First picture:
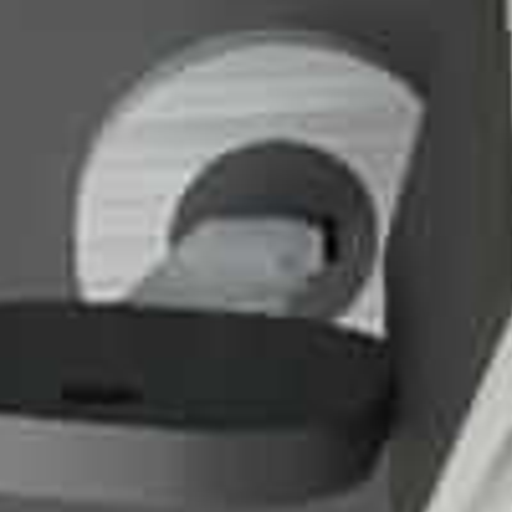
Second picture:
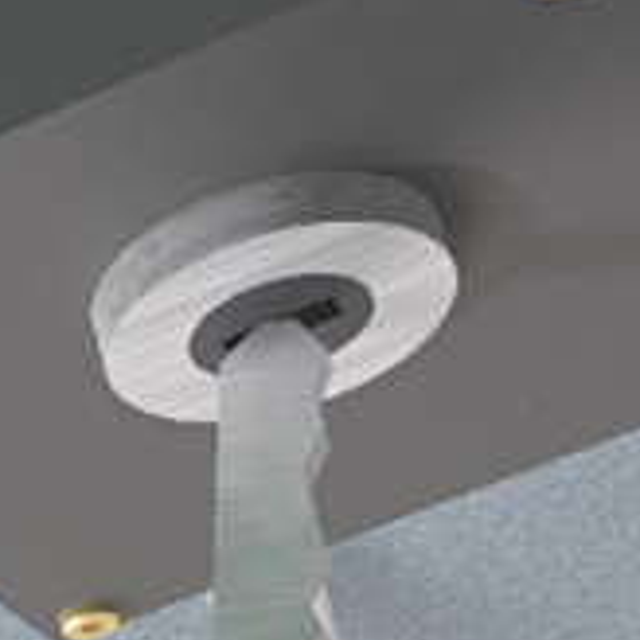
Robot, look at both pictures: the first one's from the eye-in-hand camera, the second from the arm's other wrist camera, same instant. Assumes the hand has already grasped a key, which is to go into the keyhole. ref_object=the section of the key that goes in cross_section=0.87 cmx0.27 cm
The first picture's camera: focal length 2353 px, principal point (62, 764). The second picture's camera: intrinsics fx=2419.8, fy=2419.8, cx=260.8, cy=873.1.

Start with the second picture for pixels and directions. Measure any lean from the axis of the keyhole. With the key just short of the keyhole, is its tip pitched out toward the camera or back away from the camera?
Back away from the camera
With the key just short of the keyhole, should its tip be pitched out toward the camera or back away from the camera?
Out toward the camera
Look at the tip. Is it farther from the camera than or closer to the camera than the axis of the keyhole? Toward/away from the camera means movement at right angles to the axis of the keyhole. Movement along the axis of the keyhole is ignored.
closer
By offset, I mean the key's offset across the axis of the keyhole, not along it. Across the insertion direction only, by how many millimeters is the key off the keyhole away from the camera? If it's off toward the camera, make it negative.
-0.6 mm
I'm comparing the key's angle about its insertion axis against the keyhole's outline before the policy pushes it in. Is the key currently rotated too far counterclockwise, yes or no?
No.
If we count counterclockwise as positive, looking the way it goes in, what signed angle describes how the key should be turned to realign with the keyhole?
4°
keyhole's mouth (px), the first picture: (273, 243)
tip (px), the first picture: (274, 237)
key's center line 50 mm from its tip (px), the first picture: (113, 414)
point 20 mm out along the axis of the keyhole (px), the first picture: (295, 355)
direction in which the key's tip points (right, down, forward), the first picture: [0.24, -0.38, 0.89]
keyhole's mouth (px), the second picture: (281, 327)
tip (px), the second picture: (281, 331)
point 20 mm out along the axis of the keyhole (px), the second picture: (349, 564)
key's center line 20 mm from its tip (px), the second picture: (276, 565)
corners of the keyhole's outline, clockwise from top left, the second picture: (217, 341), (332, 295), (345, 313), (232, 359)
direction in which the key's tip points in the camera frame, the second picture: [0.02, -0.93, 0.38]
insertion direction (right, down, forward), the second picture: [-0.25, -0.93, 0.28]
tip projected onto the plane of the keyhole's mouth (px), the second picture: (279, 324)
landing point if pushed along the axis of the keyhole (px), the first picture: (273, 234)
